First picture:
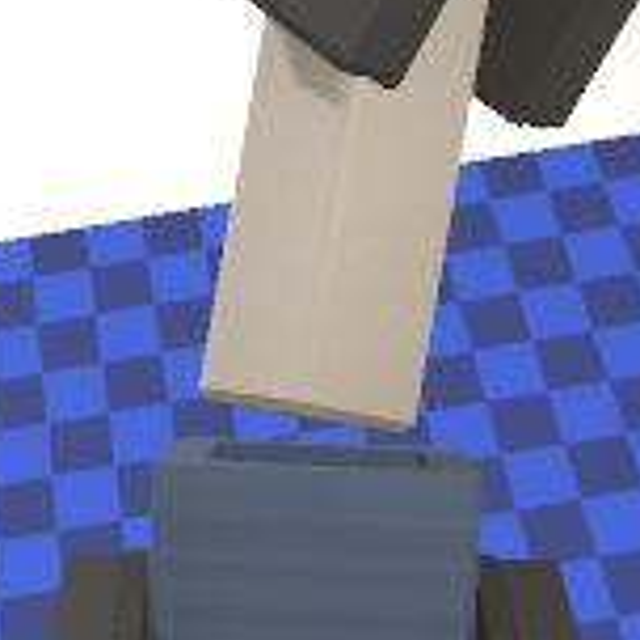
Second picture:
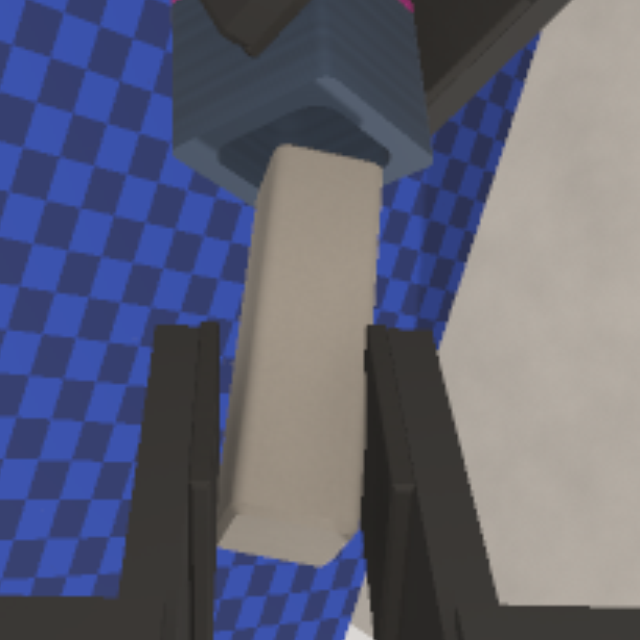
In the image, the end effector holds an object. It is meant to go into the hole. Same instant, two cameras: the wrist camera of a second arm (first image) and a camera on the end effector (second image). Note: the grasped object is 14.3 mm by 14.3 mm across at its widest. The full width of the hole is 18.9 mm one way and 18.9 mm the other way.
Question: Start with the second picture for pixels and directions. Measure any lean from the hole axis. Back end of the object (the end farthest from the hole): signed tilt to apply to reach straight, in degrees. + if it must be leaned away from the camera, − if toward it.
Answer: 3°
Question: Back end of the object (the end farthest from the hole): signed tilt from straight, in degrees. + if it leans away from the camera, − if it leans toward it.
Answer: -3°
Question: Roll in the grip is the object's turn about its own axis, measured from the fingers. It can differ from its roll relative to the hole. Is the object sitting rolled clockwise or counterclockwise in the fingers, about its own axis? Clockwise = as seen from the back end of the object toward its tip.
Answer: Clockwise
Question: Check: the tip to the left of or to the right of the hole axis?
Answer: Right
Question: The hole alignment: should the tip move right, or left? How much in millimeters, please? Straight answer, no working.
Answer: 1.7 mm left
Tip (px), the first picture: (304, 416)
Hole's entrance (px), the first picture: (319, 454)
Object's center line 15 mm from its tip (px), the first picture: (334, 242)
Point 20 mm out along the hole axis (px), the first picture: (329, 219)
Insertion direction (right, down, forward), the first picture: [-0.04, 1.00, 0.07]
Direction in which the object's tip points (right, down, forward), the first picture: [-0.17, 0.98, -0.01]
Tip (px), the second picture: (318, 179)
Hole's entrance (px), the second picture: (304, 157)
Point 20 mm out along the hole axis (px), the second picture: (313, 290)
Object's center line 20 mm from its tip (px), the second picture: (305, 310)
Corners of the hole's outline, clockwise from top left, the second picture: (204, 153), (321, 97), (402, 160), (289, 208)
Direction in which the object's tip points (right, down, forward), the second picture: [0.13, -0.82, 0.56]
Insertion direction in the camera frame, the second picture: [-0.02, -0.85, 0.52]
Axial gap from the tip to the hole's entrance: 3.3 mm
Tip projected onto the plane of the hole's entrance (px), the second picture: (317, 158)
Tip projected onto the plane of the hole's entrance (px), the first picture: (302, 455)
